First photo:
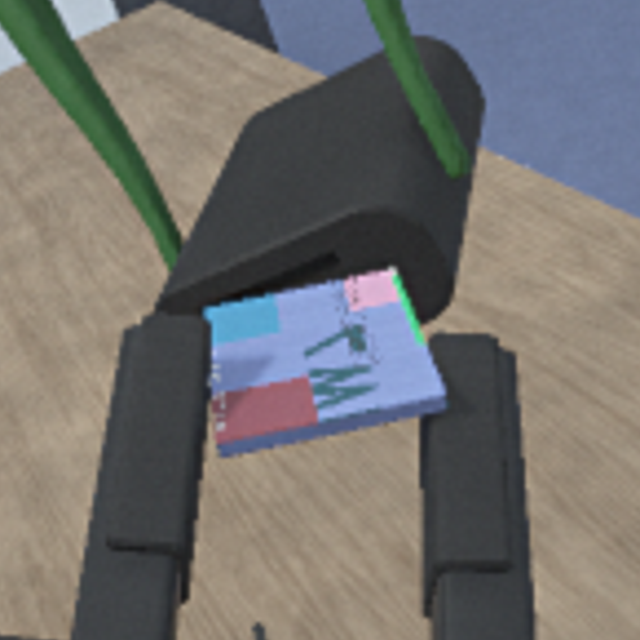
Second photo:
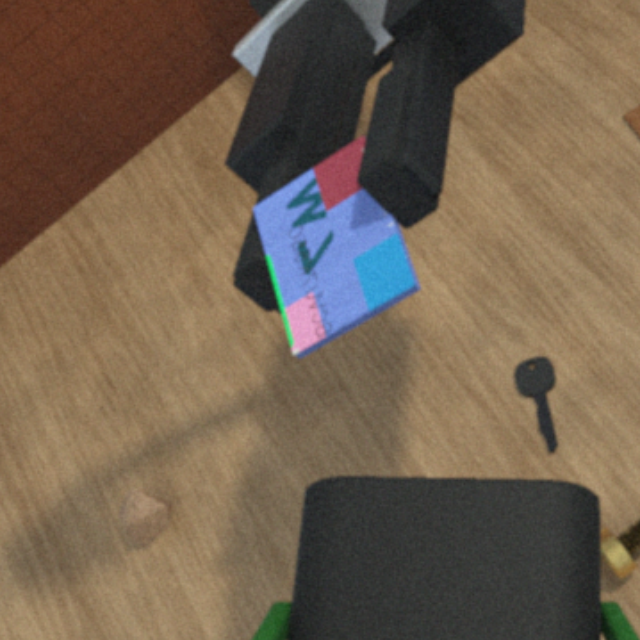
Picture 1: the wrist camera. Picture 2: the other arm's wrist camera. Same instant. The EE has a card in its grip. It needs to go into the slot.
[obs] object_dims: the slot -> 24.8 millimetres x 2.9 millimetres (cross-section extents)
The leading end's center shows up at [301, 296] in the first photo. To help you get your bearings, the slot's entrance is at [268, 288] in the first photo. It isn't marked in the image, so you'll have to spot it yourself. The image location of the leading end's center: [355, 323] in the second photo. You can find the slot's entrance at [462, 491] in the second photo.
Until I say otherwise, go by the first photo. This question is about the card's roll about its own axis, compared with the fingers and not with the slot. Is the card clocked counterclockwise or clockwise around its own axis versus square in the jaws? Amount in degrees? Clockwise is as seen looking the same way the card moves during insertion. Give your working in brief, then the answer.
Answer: Across its leading end, its midline runs from [206, 315] to [396, 275]
Square in the fingers, that would run from [204, 294] to [396, 296]
So it's rolled about 14° counterclockwise
So: 14° counterclockwise

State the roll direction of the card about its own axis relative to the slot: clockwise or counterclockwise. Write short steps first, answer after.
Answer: Across its leading end, its midline runs from [206, 315] to [396, 275]
Matched to the slot, that would run from [220, 345] to [383, 244]
So it's rolled about 22° clockwise
So: clockwise

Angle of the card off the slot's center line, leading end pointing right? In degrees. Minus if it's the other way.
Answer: -13

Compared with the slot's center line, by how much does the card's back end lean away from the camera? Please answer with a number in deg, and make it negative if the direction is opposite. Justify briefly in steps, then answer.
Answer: Leading end at [301, 296]
30 mm back along its center line: [330, 417]
If it were straight, that would be at [246, 457]
The difference has a component of 53.8 px towards the camera
At about 6.98 px/mm, that's 53.8 / 6.98 = 7.7 mm
Its back end leans asin(7.7 / 30) = 15° that way, so its leading end points away from the camera
So: -15

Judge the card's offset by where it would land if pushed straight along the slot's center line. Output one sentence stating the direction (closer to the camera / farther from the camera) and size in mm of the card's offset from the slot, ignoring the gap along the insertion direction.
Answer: The card is 19.8 mm closer to the camera.

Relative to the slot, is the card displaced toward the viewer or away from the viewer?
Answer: Toward the viewer
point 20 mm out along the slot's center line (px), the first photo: [236, 371]
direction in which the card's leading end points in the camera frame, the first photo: [-0.14, -0.26, 0.95]
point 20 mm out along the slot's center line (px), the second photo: [468, 380]
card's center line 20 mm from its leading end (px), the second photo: [326, 227]
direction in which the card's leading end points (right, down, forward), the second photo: [0.29, 0.89, -0.36]
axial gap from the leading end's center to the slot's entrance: 25.2 mm
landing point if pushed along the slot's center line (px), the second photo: [341, 466]
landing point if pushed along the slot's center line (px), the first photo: [336, 192]

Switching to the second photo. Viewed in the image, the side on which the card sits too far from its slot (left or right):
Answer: Left

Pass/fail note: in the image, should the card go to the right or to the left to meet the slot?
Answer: To the right
